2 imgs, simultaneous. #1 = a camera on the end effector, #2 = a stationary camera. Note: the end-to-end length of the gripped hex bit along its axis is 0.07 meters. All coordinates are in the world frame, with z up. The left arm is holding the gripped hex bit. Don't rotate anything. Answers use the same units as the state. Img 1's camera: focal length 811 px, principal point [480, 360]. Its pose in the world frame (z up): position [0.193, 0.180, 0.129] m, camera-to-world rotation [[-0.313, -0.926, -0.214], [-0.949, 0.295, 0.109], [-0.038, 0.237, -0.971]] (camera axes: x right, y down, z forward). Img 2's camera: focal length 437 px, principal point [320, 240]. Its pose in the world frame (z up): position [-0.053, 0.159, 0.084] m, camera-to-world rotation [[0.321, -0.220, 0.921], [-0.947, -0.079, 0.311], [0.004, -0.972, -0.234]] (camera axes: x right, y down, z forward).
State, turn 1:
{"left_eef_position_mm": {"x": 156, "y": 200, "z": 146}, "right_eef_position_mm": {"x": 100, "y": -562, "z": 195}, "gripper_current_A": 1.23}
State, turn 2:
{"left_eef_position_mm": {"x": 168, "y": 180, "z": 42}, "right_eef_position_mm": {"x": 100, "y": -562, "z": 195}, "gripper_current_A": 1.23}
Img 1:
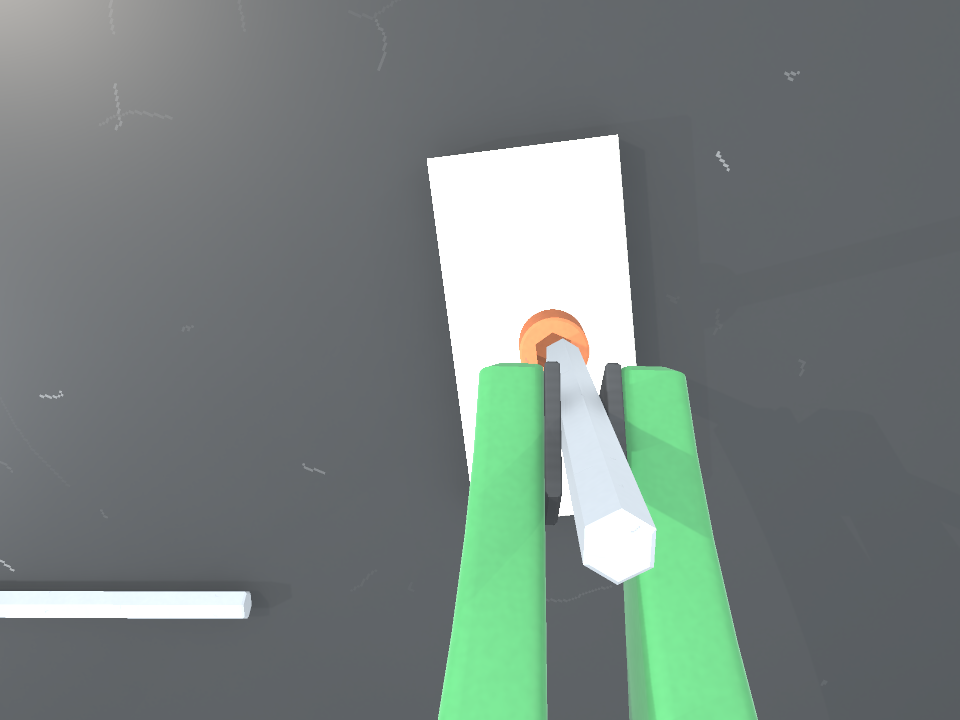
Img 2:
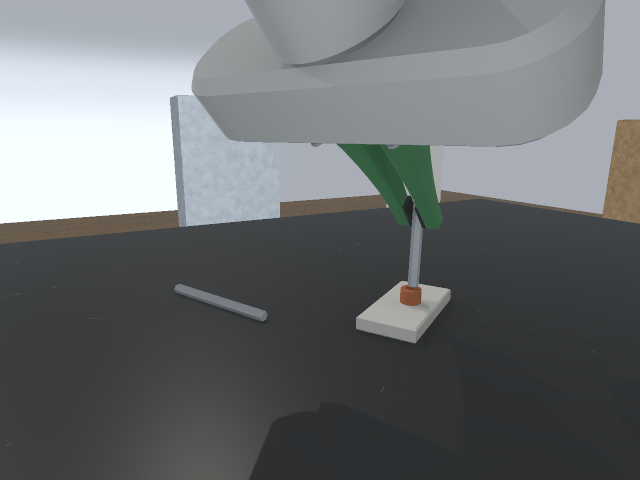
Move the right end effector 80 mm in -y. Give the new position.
{"x": 100, "y": -642, "z": 195}

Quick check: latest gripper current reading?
1.23 A

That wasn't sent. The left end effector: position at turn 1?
{"x": 156, "y": 200, "z": 146}
